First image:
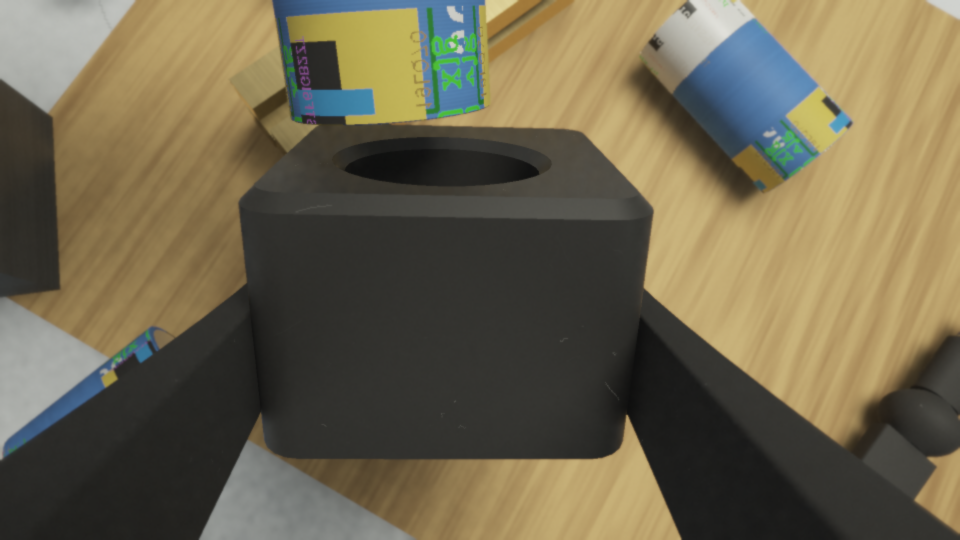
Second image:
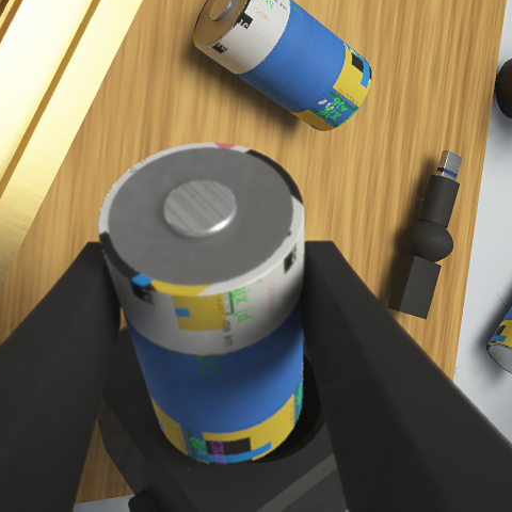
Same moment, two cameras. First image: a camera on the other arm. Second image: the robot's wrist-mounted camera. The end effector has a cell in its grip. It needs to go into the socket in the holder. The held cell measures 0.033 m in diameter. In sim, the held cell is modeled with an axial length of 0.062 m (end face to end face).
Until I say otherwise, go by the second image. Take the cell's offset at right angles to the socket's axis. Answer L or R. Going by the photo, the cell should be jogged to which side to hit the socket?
R

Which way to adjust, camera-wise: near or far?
Far.

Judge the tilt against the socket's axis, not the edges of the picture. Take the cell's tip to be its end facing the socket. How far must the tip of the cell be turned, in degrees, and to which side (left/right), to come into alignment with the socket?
5 degrees, left

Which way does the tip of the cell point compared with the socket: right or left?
Right

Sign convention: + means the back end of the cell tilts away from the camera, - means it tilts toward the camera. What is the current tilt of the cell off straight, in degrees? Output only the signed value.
-2

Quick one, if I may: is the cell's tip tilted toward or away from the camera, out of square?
Away

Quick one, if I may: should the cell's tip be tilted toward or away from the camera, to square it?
Toward
